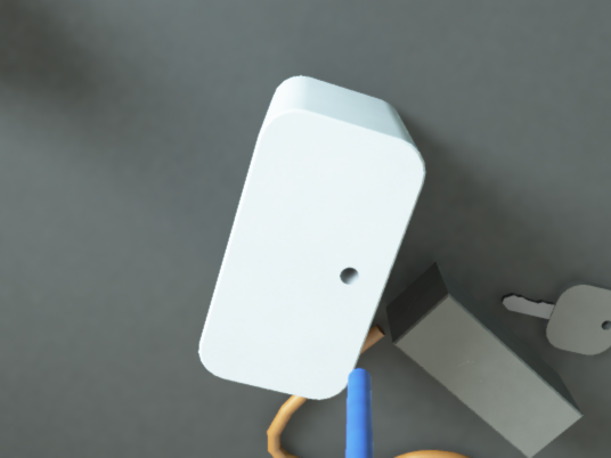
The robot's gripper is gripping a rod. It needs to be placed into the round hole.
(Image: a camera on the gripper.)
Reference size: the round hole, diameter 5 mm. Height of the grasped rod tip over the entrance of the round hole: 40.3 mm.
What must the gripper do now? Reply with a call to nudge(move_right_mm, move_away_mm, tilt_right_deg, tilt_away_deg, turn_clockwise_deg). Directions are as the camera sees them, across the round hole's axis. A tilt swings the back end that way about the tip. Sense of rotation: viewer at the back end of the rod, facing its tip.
nudge(0.0, -2.5, 3, -1, 0)
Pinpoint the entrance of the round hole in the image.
[349, 276]
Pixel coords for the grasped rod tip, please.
[359, 378]
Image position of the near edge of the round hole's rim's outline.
[348, 267]
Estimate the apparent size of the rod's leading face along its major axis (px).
23 px
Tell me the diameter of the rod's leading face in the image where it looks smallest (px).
19 px
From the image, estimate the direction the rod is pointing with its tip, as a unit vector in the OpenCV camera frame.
[-0.01, -0.33, 0.94]
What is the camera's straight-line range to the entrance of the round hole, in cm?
16.6 cm
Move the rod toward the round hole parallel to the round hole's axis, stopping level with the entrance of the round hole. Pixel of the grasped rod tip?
[350, 284]
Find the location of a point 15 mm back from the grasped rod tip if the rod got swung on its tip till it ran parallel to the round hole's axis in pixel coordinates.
[364, 429]
